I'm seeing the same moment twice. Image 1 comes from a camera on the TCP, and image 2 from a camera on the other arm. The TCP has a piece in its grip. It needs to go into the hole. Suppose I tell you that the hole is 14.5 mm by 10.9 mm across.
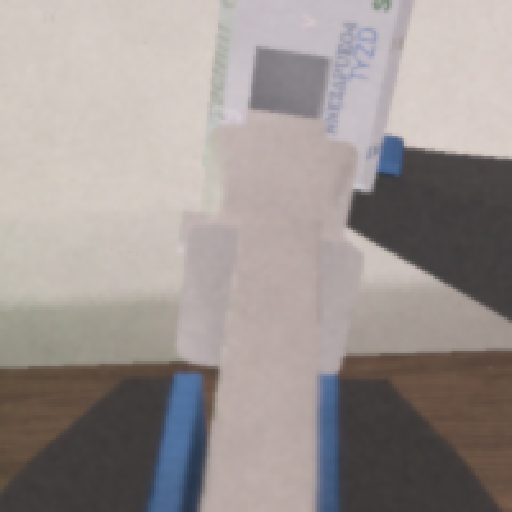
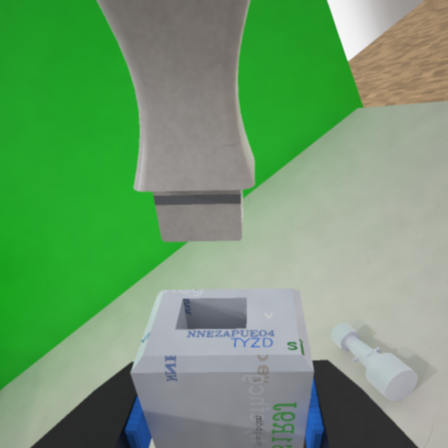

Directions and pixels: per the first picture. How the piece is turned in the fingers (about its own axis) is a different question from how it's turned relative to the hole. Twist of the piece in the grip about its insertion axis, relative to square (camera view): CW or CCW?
CW

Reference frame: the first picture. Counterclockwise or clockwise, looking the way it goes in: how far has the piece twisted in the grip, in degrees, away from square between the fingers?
clockwise, 10 degrees
